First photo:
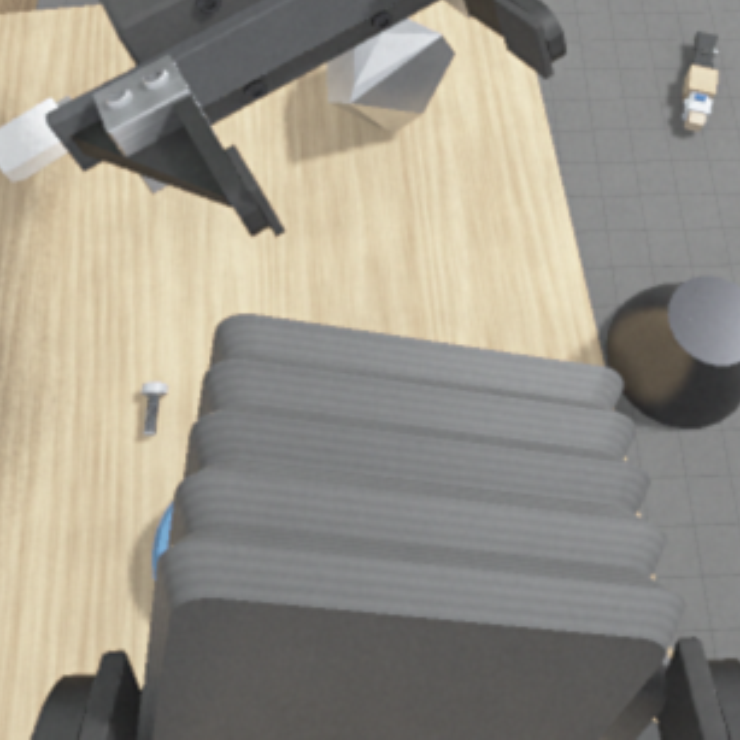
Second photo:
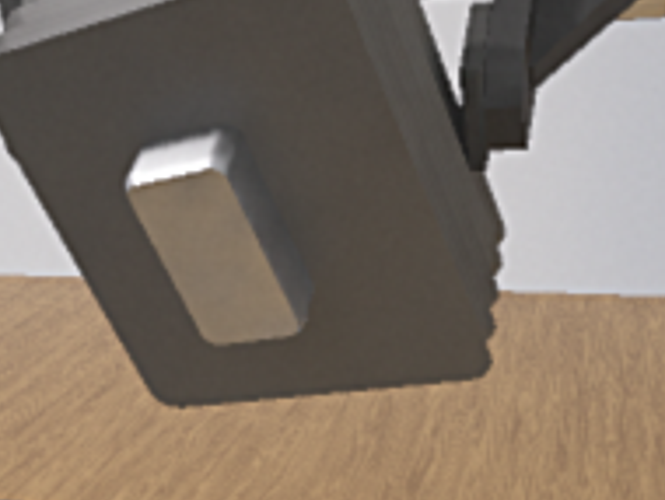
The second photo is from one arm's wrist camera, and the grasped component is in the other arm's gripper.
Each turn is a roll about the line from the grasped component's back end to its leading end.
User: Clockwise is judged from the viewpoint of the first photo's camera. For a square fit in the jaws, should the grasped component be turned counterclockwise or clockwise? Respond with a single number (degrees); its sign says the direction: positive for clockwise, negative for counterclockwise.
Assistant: -13

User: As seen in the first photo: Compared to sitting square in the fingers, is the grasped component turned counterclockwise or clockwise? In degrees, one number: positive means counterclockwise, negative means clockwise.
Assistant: -13

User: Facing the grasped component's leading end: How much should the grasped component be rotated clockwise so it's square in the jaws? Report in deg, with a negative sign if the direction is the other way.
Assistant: 13
